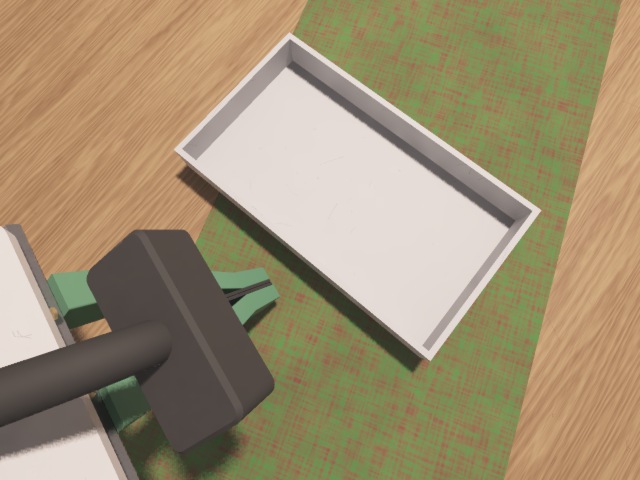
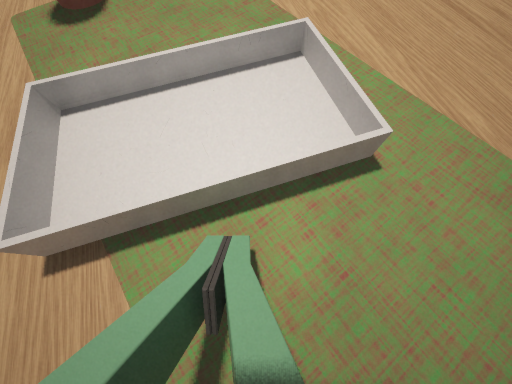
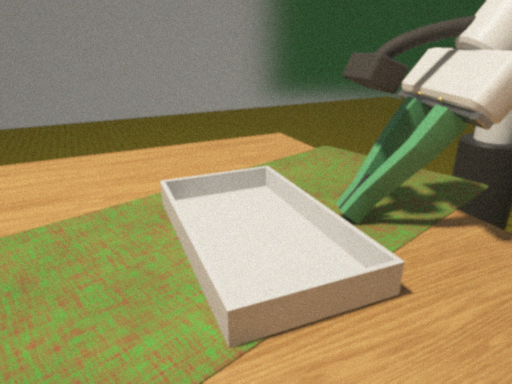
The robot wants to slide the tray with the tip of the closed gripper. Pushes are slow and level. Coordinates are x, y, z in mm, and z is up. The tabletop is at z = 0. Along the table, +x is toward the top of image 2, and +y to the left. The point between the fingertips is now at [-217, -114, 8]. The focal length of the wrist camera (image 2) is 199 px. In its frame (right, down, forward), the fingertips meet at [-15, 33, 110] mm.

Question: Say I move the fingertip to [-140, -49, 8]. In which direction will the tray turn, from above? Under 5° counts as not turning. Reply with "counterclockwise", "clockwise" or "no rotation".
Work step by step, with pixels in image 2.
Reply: The push goes from [229, 251] to [144, 140].
In image 2, it goes mostly up.
The center of mass is at [198, 124].
The push's line passes left of the center of mass.
Pushing up, left of the center of mass, turns it clockwise.
Answer: clockwise

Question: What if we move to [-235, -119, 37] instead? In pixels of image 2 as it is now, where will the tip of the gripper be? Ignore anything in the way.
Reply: [227, 294]

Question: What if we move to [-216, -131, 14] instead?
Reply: [260, 248]

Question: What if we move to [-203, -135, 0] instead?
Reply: [267, 229]

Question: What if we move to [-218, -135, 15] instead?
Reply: [268, 251]
